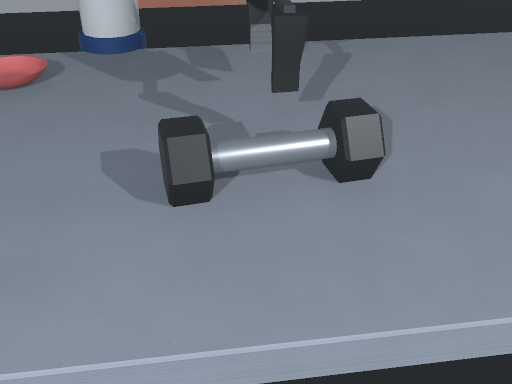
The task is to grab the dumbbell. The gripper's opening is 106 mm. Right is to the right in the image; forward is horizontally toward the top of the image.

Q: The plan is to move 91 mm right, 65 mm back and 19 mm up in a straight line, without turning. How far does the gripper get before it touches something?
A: All the way
